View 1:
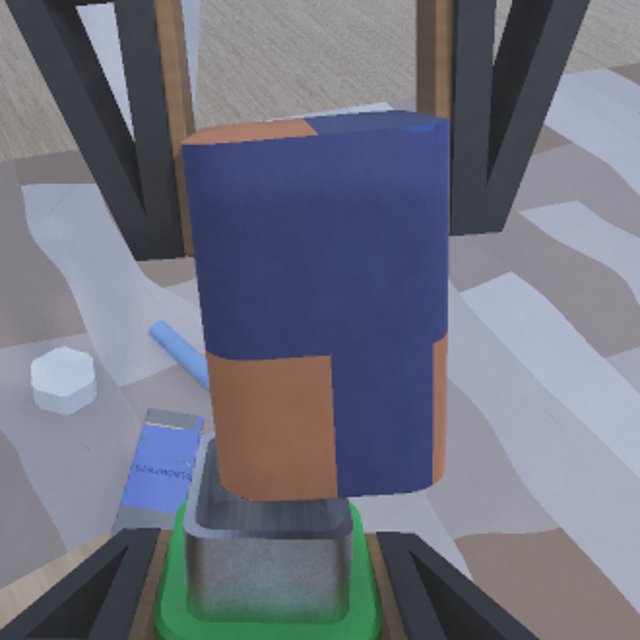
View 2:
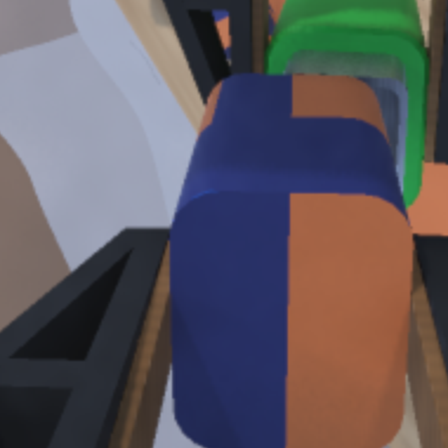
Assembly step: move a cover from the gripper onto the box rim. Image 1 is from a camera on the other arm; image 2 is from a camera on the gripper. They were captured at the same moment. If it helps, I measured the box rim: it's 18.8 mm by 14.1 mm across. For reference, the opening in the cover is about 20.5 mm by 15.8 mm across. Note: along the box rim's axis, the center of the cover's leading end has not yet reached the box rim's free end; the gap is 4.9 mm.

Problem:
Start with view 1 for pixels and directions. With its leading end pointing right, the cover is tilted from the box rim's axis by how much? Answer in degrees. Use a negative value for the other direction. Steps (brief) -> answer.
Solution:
Leading end at (324, 428)
20 mm back along its center line: (312, 209)
If it were straight, that would be at (332, 208)
The difference has a component of 20.4 px left
At about 12.4 px/mm, that's 20.4 / 12.4 = 1.6 mm
Its rear end leans asin(1.6 / 20) = 5° that way, so its leading end points right
Answer: 5
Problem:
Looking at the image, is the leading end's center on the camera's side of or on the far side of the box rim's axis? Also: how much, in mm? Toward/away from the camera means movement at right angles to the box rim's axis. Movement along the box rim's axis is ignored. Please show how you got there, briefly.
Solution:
View 1: leading end at (324, 428), box rim at (268, 477)
View 2: leading end at (291, 174), box rim at (341, 155)
Let g be the gap along the axis, d the offset away from view 1's camera, and s the offset to the right in view 1
s ≈ 5.0 mm
In view 1 it looks 4.4 mm out along the axis: 0.86 g + 0.51 d - 0.02 s = 4.4
In view 2 it looks 2.5 mm out along the axis: 0.43 g + 0.9 d - 0.01 s = 2.5
Solving: g = 5.0 mm, d = 0.5 mm
Answer: far side, 0.5 mm
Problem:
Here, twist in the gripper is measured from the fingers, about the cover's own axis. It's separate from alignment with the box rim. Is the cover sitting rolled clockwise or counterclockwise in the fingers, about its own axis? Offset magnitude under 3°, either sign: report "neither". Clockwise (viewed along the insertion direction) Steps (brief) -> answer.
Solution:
Across its leading end, its midline runs from (225, 435) to (424, 422)
Square in the fingers, that would run from (225, 435) to (424, 422)
So it's rolled about 0°
Answer: neither
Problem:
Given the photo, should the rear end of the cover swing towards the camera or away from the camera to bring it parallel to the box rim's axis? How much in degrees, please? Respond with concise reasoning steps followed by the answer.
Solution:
If it were straight, the cover would be seen about 63° from end-on
It's seen about 62° from end-on
Its rear end leans 63 - 62 = 1° towards the camera, so its leading end points away from the camera
Answer: away, 1°
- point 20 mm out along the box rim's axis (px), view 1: (269, 268)
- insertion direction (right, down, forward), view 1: [0.00, 0.94, 0.33]
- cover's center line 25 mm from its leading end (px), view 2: (289, 316)
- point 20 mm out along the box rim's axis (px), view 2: (333, 252)
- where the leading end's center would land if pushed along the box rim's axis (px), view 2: (295, 154)
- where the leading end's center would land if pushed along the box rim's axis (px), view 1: (322, 476)
